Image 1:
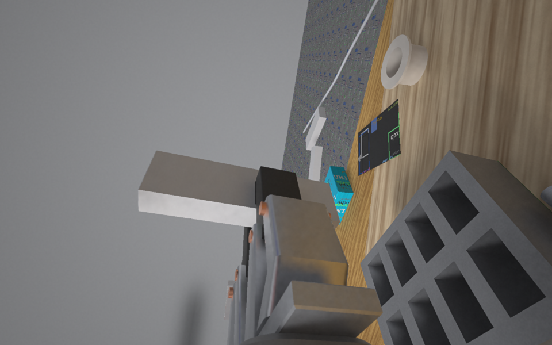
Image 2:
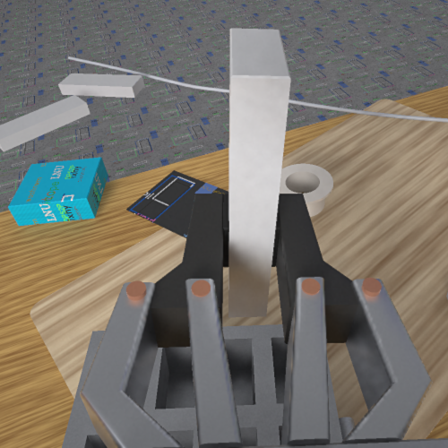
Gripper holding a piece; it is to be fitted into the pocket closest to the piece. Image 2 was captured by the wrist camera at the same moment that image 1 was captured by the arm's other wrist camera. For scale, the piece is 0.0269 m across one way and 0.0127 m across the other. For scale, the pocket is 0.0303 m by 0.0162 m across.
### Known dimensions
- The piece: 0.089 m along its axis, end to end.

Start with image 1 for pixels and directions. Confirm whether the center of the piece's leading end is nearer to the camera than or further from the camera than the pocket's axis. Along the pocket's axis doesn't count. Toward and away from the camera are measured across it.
Nearer

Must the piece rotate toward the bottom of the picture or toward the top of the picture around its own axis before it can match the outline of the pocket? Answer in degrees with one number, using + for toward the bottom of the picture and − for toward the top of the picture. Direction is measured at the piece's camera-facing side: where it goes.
0

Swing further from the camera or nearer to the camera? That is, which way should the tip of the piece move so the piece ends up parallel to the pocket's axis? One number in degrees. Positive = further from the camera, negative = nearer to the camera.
-2

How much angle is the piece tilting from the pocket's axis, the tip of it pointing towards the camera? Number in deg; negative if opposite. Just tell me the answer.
-2
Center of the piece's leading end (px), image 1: (329, 209)
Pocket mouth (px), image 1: (422, 231)
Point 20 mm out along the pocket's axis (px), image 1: (390, 226)
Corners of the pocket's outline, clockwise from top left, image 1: (419, 202), (445, 245), (426, 263), (404, 220)
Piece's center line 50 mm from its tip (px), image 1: (233, 193)
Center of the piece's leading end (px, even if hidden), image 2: (246, 285)
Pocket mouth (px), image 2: (235, 370)
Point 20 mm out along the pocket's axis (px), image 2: (235, 345)
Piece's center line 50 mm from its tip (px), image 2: (251, 177)
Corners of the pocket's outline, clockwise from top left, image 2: (217, 339), (252, 338), (255, 404), (216, 406)
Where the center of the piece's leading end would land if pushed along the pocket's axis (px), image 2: (245, 367)
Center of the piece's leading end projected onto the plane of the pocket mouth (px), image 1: (426, 225)
